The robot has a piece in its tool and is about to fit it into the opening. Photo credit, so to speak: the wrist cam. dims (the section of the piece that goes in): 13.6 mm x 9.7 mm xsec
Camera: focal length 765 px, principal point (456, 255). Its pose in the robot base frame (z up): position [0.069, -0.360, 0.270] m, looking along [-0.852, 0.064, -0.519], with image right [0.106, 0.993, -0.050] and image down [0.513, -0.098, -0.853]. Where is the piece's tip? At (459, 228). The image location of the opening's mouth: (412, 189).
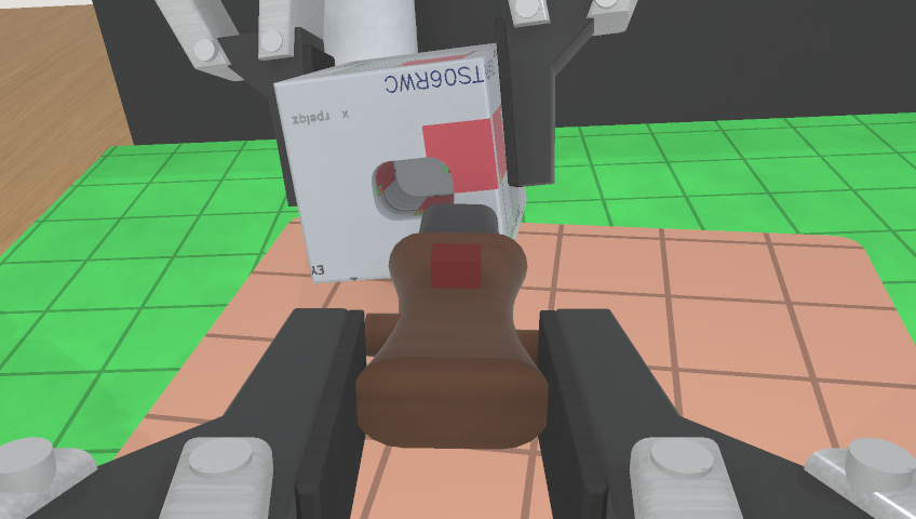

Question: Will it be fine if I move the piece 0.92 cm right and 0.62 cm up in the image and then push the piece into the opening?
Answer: No. That move goes the wrong way. Swing the piece's back end 7.8 deg left, pivoting on its leading end. Turn it 7.9 deg counterclockwise, as seen from its back end. Shift the piece 0.92 cm left and 0.62 cm up in the image. Then slide it straight in.

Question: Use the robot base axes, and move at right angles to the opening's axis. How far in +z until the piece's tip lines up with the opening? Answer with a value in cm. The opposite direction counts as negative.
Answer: +0.62

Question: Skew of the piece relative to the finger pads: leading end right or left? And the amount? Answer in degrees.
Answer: Right, 1.3 deg

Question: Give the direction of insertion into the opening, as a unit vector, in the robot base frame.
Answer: [-0.94, 0.24, -0.22]

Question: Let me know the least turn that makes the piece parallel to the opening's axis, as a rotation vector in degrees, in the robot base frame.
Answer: [1, -2, -8]

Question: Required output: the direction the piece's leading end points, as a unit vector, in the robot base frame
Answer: [-0.98, 0.11, -0.19]
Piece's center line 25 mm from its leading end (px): (457, 282)
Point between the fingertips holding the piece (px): (451, 365)
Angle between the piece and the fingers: 1.3 deg
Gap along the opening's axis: 0.30 cm
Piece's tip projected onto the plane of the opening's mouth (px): (462, 224)
